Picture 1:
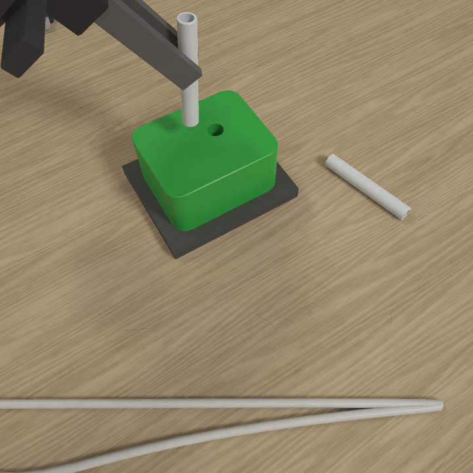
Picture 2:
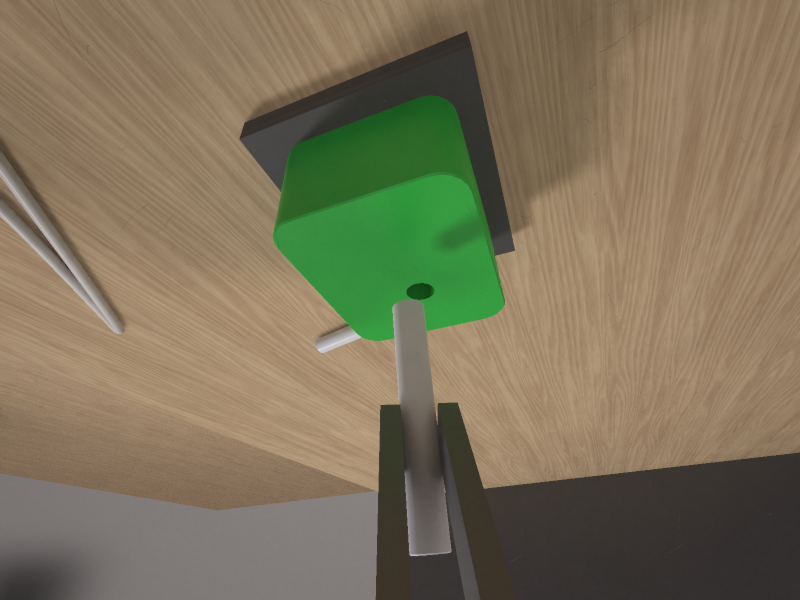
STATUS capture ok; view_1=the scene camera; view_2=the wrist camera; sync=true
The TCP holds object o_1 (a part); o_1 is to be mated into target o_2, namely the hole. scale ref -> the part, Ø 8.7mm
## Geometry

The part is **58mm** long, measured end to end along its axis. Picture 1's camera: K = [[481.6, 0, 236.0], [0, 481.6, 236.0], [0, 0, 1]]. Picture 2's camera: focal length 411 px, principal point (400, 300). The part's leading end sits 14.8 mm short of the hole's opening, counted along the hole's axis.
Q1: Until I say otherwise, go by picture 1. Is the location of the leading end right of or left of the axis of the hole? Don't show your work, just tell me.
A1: Left
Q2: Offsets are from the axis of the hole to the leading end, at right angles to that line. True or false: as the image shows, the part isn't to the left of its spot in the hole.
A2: False
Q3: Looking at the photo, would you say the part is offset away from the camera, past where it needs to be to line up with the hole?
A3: No
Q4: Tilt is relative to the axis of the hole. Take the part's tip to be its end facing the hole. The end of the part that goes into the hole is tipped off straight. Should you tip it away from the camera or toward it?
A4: away
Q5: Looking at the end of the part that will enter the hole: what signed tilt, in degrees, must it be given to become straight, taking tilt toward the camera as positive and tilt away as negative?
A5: -2°
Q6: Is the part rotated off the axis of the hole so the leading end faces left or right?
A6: Left
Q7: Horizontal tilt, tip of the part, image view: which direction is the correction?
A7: Right
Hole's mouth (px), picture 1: (215, 129)
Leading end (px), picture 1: (190, 120)
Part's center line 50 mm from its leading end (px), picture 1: (187, 35)
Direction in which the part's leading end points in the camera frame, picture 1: [-0.05, 0.54, 0.84]
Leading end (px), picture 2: (408, 307)
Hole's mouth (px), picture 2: (420, 291)
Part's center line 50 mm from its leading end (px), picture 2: (426, 510)
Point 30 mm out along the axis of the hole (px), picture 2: (427, 377)
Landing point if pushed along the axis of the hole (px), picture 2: (405, 266)
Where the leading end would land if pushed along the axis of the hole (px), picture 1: (193, 139)
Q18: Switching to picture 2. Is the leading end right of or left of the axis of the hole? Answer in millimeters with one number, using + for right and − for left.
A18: -4.0
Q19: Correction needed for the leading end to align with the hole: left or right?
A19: Right
